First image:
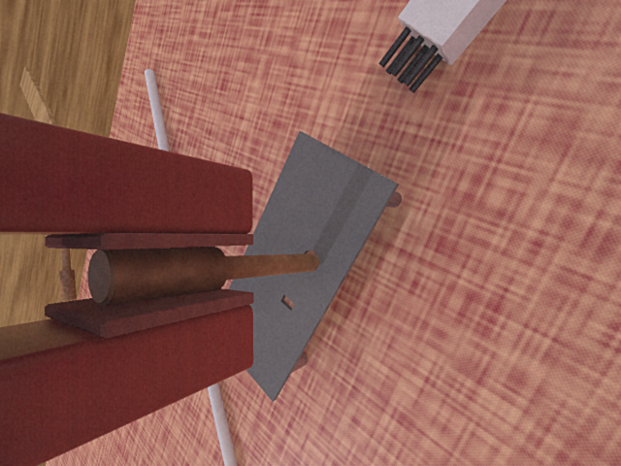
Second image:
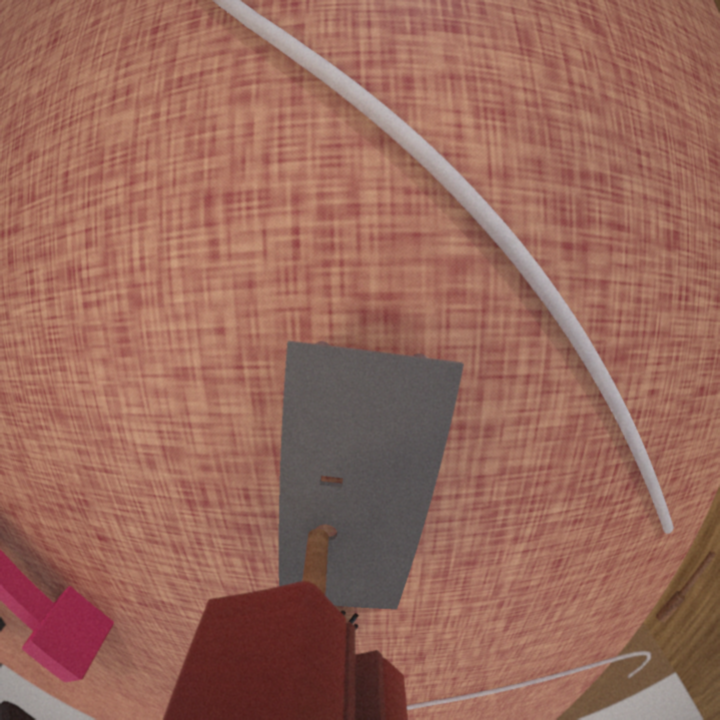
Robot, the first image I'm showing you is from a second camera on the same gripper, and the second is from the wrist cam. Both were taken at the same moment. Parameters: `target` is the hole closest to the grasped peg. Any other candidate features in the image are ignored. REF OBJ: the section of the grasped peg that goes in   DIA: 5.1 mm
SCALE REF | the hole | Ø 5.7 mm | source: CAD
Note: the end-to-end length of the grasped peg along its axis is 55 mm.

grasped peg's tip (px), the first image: (312, 262)
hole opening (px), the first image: (310, 259)
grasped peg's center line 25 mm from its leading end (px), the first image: (247, 266)
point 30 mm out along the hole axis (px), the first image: (230, 267)
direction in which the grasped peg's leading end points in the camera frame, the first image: [0.59, 0.04, 0.81]
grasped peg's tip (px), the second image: (318, 536)
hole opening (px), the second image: (325, 533)
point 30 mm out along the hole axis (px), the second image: (314, 634)
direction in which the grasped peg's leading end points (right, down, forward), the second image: [-0.03, -0.27, 0.96]
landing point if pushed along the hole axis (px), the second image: (318, 532)
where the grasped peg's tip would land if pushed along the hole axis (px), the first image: (314, 262)

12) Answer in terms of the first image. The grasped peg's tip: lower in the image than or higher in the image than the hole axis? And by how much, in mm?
1 mm lower

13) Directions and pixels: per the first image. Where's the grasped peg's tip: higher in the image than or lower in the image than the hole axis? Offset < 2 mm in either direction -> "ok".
ok

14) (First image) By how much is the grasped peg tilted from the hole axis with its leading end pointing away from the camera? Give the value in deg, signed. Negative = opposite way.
-1

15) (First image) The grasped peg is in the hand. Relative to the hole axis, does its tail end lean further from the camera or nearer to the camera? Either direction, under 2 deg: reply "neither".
neither

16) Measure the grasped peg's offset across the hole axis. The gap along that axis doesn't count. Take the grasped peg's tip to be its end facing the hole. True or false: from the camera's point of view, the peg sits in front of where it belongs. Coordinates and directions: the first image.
True

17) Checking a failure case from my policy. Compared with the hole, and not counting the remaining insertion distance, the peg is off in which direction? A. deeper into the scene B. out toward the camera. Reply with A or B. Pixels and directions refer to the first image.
B

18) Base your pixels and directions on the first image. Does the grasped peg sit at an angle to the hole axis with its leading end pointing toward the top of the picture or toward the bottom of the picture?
down

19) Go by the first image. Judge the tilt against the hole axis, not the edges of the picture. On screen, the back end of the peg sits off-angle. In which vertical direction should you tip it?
Down

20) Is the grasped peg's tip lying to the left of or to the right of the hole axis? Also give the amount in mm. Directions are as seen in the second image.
2 mm left
